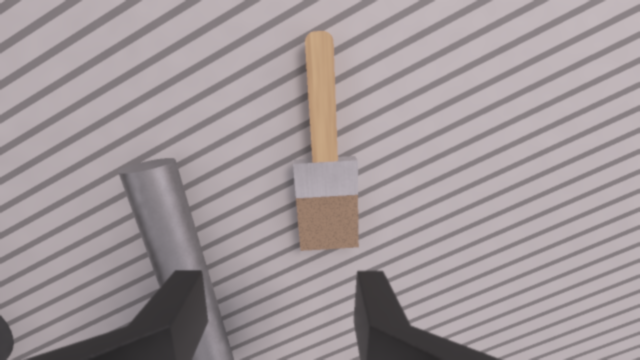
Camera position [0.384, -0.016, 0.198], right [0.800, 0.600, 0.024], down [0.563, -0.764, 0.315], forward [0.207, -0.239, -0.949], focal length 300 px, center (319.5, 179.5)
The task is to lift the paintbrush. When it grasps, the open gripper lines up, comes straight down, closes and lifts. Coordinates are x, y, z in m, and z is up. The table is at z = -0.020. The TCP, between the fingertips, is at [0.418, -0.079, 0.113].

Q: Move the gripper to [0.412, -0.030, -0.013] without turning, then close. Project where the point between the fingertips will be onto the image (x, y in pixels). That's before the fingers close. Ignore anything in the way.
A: [332, 122]

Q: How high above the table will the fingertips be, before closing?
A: 0.007 m

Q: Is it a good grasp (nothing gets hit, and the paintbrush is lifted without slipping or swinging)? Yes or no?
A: Yes
